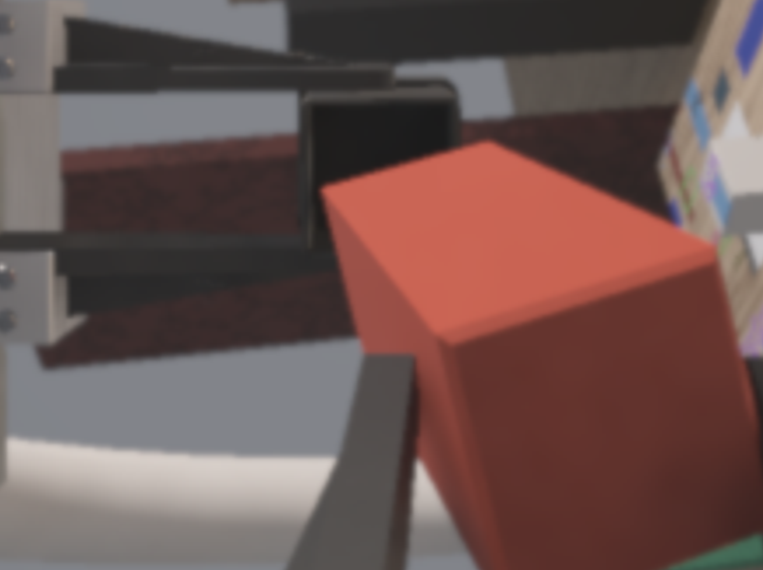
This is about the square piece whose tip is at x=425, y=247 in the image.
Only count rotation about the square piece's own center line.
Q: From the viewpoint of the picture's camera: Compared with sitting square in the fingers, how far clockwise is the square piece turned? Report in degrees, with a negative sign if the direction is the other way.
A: -14
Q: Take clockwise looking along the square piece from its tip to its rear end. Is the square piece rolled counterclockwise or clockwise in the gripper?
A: clockwise
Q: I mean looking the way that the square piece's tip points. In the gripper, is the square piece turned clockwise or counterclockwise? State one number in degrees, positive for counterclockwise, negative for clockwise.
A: 14
